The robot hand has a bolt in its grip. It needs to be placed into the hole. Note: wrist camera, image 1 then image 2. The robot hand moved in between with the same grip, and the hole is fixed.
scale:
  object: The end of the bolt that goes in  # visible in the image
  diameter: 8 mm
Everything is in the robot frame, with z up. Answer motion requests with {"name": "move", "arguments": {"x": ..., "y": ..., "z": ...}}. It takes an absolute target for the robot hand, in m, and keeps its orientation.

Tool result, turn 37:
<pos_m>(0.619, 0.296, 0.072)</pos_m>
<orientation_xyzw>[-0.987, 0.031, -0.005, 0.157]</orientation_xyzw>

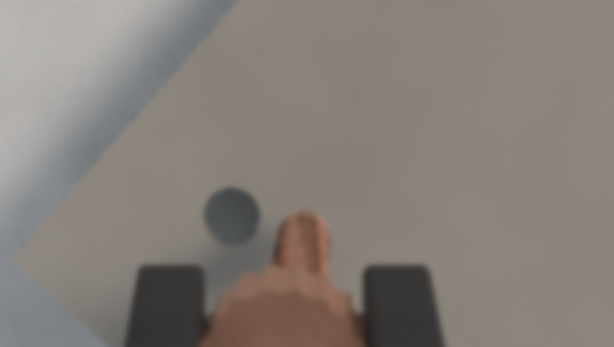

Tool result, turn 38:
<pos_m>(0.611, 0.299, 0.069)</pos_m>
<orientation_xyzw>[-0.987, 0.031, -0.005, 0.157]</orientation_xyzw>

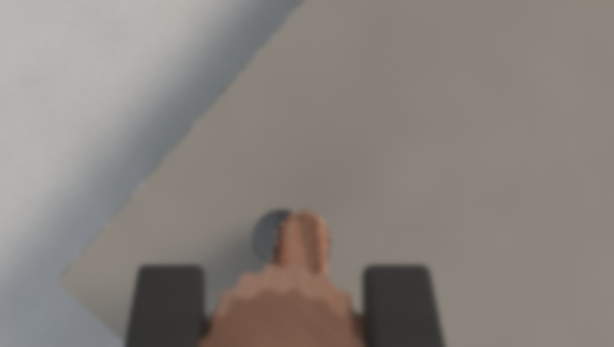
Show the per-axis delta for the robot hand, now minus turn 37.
(-0.008, 0.003, -0.003)
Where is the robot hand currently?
(0.611, 0.299, 0.069)
